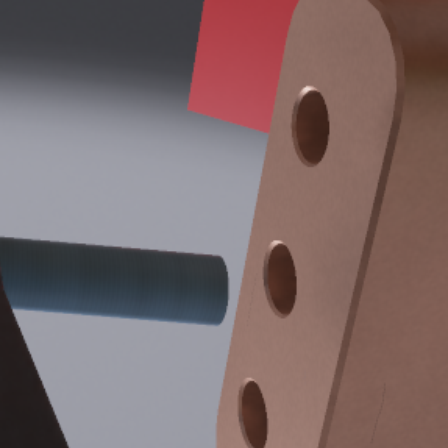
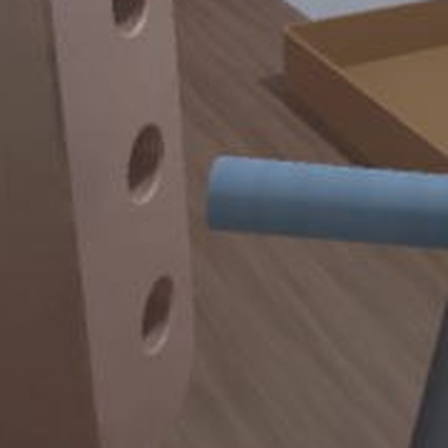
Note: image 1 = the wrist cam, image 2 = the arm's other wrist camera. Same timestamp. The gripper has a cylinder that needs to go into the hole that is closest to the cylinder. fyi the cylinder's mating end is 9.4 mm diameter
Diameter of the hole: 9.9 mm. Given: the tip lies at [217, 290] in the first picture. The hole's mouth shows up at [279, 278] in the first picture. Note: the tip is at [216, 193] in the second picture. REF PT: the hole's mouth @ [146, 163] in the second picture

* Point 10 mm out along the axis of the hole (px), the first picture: [211, 279]
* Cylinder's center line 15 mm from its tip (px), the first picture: [109, 281]
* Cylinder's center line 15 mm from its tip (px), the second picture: [333, 203]
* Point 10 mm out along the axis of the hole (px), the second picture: [221, 169]
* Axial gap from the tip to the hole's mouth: 10.9 mm
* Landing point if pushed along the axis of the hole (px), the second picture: [132, 186]
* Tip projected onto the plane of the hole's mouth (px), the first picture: [293, 289]
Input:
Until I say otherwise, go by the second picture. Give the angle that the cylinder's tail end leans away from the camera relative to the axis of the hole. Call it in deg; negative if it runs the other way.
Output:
6
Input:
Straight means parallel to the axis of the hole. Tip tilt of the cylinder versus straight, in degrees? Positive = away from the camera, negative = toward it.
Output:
-6°
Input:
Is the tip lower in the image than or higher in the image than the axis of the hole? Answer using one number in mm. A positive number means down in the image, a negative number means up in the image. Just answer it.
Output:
3.1
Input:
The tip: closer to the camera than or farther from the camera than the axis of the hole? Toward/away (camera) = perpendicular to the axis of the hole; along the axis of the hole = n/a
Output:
Closer
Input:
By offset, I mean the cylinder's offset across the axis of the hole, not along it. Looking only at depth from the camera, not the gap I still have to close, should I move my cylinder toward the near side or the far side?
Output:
Toward the far side.
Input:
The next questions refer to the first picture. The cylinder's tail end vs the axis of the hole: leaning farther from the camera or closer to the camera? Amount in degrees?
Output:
3° farther
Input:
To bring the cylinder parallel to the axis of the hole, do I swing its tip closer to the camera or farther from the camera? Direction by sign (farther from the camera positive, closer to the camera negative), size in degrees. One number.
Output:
3
